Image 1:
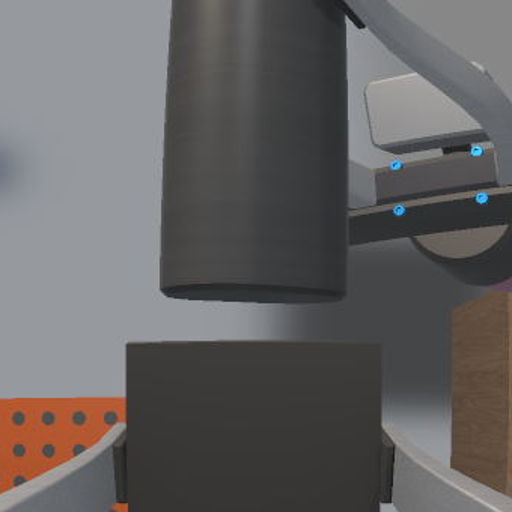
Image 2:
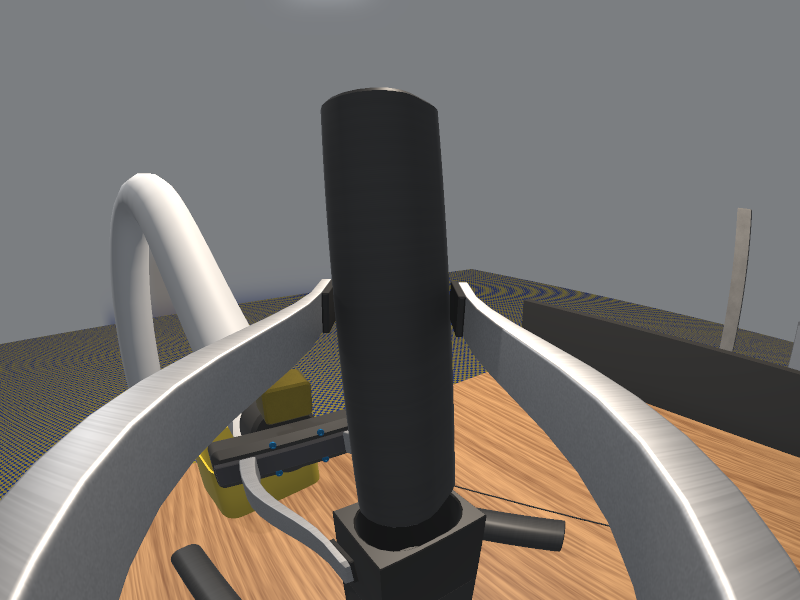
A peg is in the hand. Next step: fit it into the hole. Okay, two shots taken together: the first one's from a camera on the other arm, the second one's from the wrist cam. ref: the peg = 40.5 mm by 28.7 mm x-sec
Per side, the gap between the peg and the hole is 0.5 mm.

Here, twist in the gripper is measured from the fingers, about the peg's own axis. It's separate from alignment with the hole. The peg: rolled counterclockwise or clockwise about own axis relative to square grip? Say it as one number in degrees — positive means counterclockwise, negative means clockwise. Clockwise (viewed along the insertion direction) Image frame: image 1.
-29.6
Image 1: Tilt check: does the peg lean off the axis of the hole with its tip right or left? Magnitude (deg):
Left, 0.7°
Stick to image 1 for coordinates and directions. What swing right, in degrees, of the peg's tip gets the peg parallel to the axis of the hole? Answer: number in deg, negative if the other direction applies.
+0.7
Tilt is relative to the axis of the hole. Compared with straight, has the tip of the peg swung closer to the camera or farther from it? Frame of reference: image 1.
farther
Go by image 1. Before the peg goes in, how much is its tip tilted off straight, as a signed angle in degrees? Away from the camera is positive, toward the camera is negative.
+5.2°
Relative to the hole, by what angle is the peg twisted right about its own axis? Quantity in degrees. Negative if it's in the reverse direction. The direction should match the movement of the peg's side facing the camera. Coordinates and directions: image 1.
+26.9
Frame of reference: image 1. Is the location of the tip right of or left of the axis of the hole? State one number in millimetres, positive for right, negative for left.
+0.2
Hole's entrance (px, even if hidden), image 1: (254, 348)
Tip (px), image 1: (255, 297)
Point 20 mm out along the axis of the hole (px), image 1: (254, 255)
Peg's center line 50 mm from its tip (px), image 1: (258, 79)
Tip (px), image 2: (408, 494)
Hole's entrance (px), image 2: (409, 515)
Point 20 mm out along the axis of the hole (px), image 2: (409, 474)
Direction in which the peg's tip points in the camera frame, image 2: [0.07, 0.98, 0.17]
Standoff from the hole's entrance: 10.8 mm
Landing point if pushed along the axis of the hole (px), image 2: (408, 515)
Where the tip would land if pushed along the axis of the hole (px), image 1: (255, 348)
